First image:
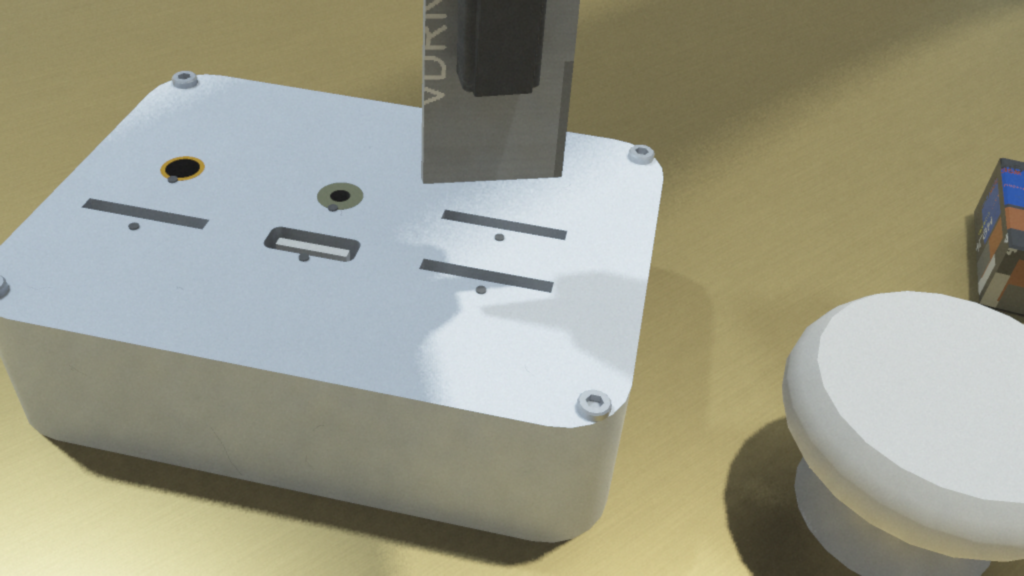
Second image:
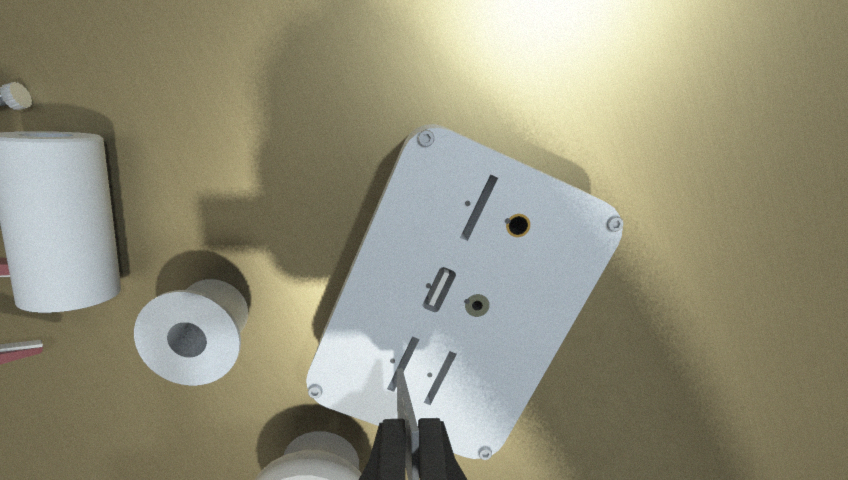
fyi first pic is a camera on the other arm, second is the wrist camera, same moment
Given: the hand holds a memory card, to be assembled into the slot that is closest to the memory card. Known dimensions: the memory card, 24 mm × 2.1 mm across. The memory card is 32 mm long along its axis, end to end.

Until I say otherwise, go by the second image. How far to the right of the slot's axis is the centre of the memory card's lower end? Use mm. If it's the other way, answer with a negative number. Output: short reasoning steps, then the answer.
Leading end at (399, 398), slot at (403, 364)
Gap along the axis ≈ 22.6 mm
Pushed straight in, it lands at (400, 364)
Its miss has a component of 2.3 px to the left
Scale that way ≈ 2.57 px/mm
Offset = 2.3 / 2.57 = 0.9 mm
Answer: -0.9

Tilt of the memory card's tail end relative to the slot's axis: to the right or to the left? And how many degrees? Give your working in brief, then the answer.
Leading end at (399, 398)
30 mm back along its center line: (414, 461)
If it were straight, that would be at (398, 459)
The difference has a component of 16.1 px to the right
At about 3.49 px/mm, that's 16.1 / 3.49 = 4.6 mm
Its tail end leans asin(4.6 / 30) = 9° that way, so its leading end points to the left
Answer: right, 9°

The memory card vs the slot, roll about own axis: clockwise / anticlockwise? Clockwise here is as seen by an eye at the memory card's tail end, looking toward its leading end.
anticlockwise

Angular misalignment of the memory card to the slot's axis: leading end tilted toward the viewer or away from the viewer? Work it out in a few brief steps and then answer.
Leading end at (399, 398)
30 mm back along its center line: (414, 461)
If it were straight, that would be at (398, 459)
The difference has a component of 3.0 px away from the viewer
At about 2.92 px/mm, that's 3.0 / 2.92 = 1.0 mm
Its tail end leans asin(1.0 / 30) = 2° that way, so its leading end points toward the viewer
Answer: toward
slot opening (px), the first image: (486, 275)
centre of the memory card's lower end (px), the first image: (492, 178)
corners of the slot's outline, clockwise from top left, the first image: (423, 258), (554, 282), (551, 293), (418, 269)
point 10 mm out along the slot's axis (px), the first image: (488, 233)
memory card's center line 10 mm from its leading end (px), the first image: (495, 123)
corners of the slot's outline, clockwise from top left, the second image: (412, 336), (419, 339), (394, 391), (386, 389)
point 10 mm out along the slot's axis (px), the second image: (402, 378)
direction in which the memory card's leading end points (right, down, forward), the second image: [-0.18, -0.31, 0.93]
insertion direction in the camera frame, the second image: [-0.03, -0.28, 0.96]
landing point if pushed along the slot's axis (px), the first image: (486, 278)

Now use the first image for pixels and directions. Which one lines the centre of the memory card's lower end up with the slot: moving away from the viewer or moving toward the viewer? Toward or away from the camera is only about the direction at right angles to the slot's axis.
away

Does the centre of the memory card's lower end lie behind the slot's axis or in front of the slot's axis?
in front
